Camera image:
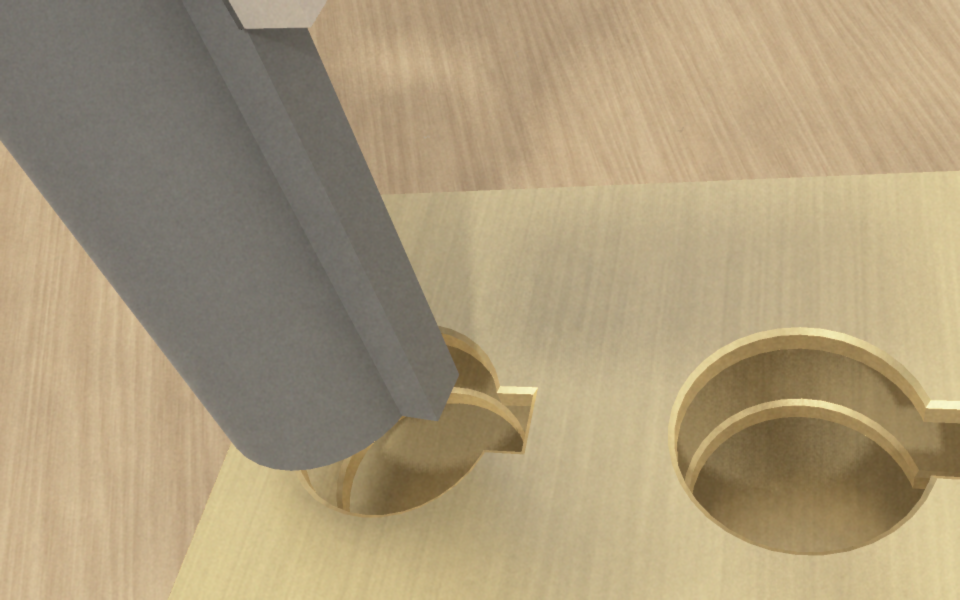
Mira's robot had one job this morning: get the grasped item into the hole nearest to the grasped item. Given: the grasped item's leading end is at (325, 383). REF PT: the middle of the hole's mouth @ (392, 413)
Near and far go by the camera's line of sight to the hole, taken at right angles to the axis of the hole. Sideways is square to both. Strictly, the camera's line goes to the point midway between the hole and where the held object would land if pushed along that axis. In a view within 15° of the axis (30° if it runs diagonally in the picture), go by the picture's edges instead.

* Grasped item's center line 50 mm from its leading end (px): (207, 186)
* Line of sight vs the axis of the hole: 38°
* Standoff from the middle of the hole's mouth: 13.5 mm
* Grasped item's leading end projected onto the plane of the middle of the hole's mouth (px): (351, 419)
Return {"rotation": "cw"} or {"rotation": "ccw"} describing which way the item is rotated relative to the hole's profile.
{"rotation": "cw"}
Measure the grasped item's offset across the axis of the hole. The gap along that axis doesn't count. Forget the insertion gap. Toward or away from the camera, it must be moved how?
Toward the camera
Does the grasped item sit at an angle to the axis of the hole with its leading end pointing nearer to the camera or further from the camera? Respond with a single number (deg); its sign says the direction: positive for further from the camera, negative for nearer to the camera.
-4
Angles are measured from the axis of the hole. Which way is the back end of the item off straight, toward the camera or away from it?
Away from the camera, by 4°.
